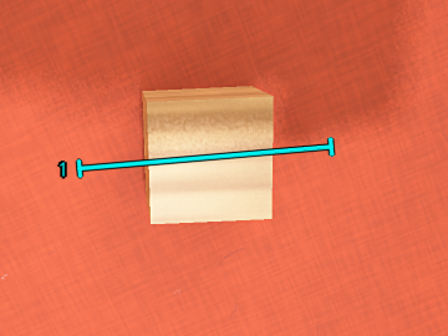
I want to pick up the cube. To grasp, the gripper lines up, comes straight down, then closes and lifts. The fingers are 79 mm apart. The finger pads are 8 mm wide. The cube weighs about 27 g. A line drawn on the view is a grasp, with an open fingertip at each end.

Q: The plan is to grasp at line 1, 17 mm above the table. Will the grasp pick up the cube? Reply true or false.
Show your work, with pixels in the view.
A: Open fingertips: [79, 168] and [331, 146]
Way in: clear.
The fingers overlap it by 19 mm from their tips.
Width at the pads: 35 mm
Once gripped, the pads press on it head-on.
Weight: about 27 g
Center of mass: [203, 151], 2 mm horizontally from the middle of where it's gripped
The pads can hold that.
Answer: true
